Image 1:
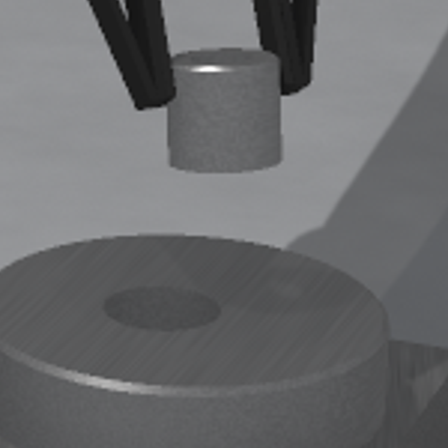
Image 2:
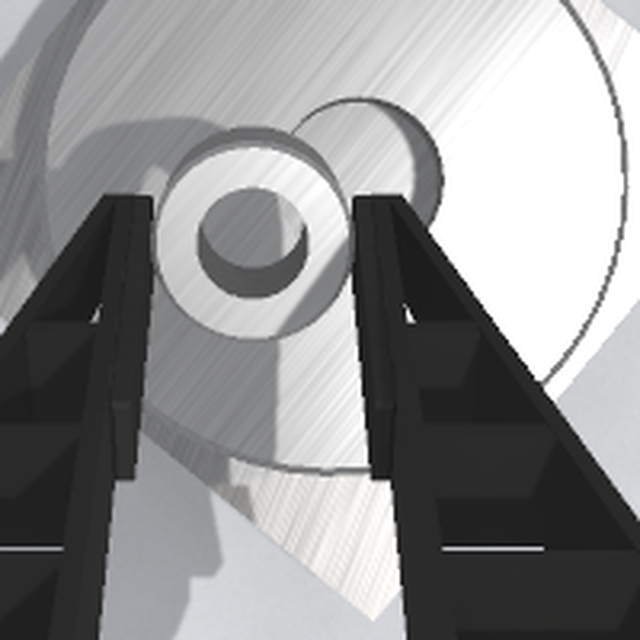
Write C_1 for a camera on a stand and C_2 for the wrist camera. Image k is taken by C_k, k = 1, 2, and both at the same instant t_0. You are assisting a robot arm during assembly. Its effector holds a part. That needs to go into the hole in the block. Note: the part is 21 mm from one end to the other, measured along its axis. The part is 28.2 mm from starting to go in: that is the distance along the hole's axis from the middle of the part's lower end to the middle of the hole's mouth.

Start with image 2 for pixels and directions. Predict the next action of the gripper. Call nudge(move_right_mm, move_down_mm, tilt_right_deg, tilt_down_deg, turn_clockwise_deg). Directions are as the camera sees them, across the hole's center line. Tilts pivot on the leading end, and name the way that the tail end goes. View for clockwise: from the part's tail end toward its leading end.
nudge(14.6, -5.4, -1, -8, 0)
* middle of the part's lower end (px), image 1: (225, 161)
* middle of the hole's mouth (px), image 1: (161, 308)
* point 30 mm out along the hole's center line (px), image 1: (166, 167)
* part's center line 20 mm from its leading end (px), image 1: (221, 63)
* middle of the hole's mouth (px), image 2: (360, 180)
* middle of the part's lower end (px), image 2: (252, 217)
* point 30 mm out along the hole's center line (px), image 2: (371, 173)
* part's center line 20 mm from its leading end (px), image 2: (252, 242)
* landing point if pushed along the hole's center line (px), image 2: (256, 219)
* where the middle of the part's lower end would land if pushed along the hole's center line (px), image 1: (220, 291)
